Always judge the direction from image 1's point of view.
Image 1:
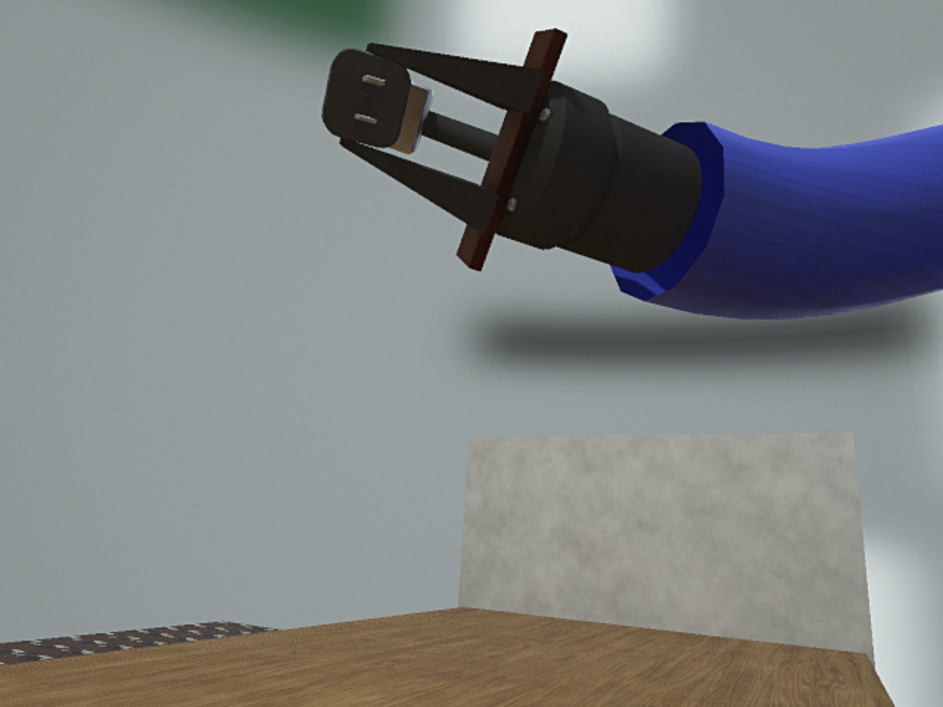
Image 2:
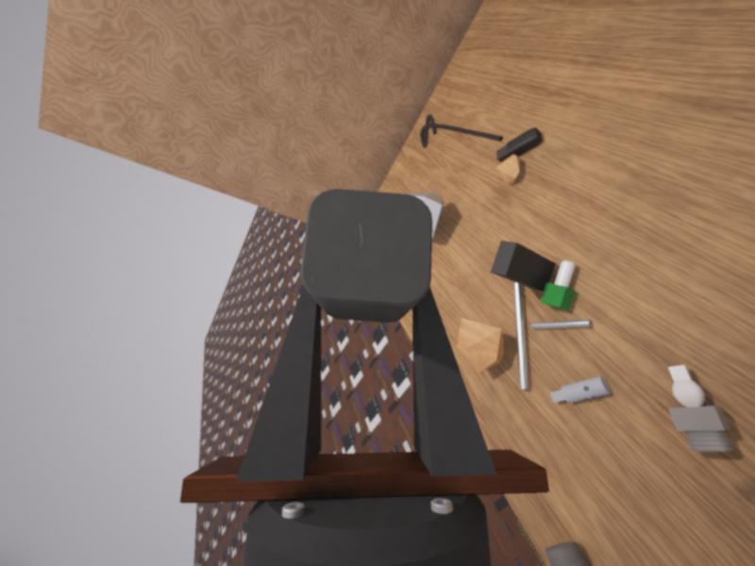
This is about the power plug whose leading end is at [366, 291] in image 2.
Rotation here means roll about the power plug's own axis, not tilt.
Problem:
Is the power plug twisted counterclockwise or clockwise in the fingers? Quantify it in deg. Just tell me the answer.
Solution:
counterclockwise, 4.4°
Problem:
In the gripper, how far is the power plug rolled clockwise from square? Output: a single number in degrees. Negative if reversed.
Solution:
-4.4
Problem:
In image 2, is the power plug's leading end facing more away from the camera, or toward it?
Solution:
away
